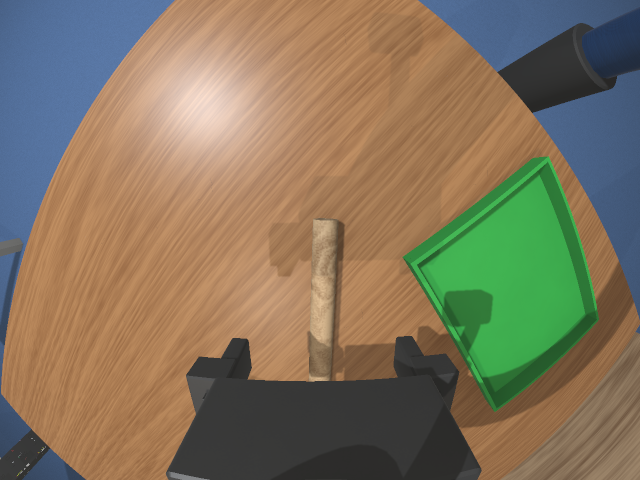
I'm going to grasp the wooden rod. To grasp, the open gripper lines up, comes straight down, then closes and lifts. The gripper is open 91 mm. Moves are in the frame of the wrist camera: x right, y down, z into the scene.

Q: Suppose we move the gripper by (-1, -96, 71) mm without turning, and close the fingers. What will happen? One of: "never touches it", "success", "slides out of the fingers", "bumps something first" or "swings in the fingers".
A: success
